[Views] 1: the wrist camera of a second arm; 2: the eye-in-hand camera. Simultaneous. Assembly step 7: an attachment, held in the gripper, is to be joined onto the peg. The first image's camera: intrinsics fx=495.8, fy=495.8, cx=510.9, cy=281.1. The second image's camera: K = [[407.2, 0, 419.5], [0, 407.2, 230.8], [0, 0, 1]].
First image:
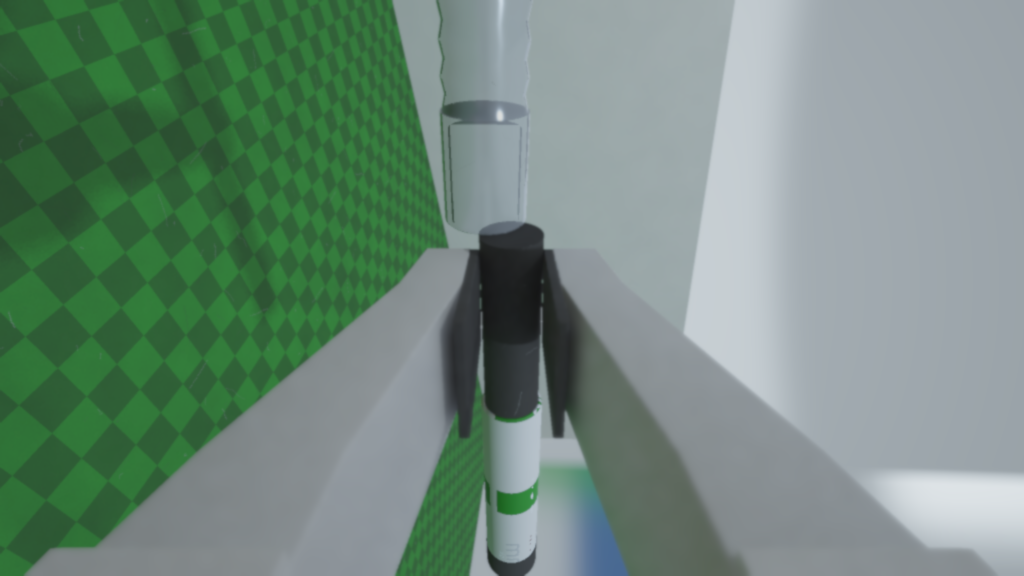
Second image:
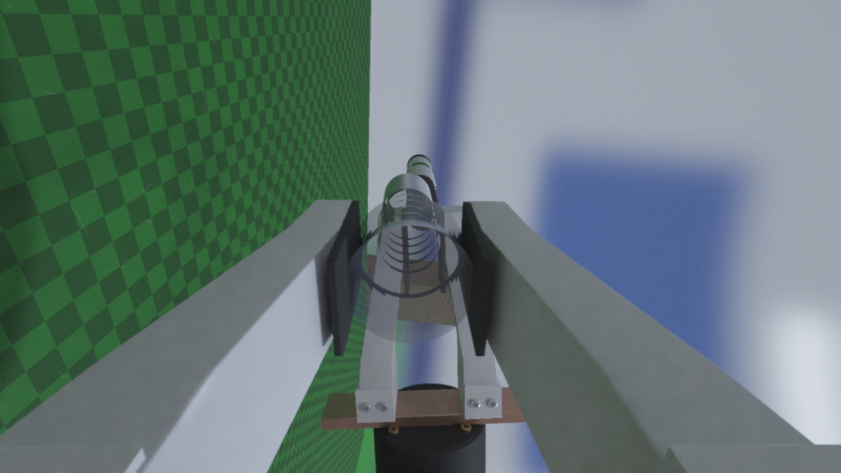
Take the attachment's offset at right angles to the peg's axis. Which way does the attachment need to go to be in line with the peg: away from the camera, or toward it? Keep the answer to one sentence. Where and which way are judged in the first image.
It needs to go toward the camera.
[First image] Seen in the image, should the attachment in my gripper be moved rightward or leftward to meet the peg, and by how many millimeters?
Rightward, 5.9 mm
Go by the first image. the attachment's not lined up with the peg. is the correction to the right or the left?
to the right
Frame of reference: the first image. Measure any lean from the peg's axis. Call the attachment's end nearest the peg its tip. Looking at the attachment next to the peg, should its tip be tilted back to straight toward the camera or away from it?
Its tip should be tilted back toward the camera.
